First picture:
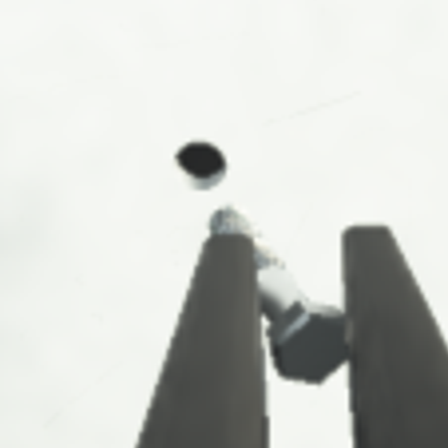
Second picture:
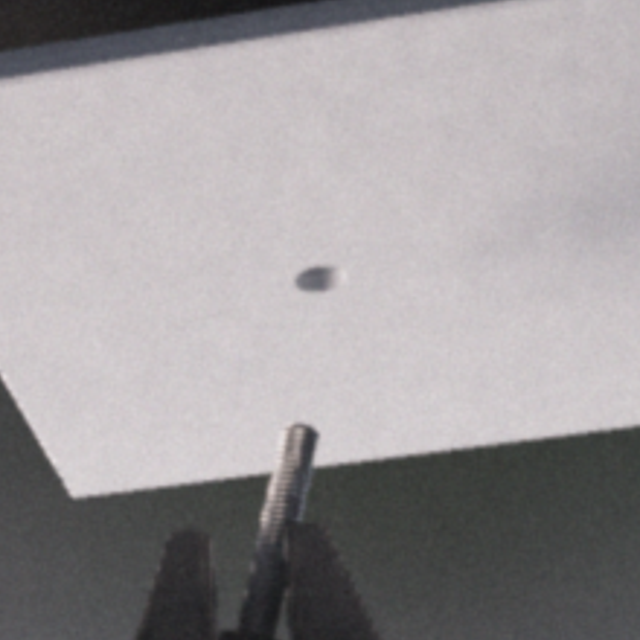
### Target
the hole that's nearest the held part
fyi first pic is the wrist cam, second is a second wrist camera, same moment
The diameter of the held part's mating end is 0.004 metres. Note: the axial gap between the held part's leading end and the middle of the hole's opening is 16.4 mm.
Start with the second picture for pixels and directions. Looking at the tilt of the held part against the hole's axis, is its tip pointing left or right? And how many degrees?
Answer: 18° right
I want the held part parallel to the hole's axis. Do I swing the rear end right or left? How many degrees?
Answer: 18° right
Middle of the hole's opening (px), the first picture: (199, 165)
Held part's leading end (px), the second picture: (302, 430)
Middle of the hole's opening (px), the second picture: (319, 279)
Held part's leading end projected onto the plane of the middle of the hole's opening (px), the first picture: (234, 151)
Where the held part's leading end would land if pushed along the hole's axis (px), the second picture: (286, 289)
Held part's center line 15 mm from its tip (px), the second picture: (271, 565)
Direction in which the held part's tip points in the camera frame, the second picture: [0.23, -0.93, 0.28]
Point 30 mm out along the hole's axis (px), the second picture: (352, 547)
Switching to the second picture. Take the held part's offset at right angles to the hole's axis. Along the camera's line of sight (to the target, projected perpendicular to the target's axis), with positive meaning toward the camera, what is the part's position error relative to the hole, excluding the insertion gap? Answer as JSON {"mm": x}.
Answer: {"mm": -1}
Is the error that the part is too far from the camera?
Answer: Yes
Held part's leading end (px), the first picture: (227, 222)
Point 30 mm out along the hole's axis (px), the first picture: (182, 307)
